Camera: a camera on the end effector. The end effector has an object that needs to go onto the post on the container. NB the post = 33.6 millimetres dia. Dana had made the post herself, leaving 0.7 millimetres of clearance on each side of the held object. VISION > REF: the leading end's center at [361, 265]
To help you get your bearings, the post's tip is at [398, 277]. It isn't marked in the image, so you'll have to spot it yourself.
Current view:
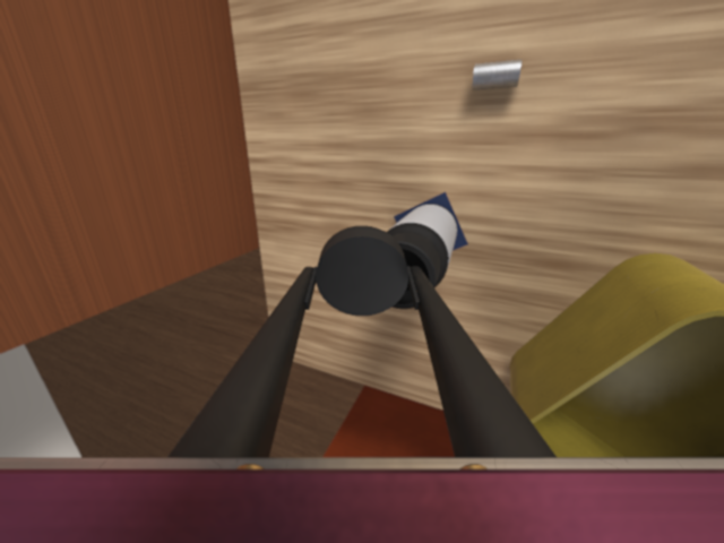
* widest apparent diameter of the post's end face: 70 px
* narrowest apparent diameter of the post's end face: 63 px
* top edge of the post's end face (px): [400, 243]
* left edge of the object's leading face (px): [319, 267]
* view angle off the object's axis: 29°
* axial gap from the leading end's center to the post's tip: 0.0084 m
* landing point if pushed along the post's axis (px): [367, 260]
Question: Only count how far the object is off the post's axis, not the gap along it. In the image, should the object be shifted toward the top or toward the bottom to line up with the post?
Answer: Toward the bottom
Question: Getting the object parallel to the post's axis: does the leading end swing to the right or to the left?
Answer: right
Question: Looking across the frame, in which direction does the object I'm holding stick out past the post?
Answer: To the left.
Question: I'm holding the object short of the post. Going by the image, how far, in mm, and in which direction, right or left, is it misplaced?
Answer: 15.2 mm, left
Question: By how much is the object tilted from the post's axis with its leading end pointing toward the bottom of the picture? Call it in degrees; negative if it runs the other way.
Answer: -10
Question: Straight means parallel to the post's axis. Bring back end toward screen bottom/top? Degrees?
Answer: Toward screen top, 10°
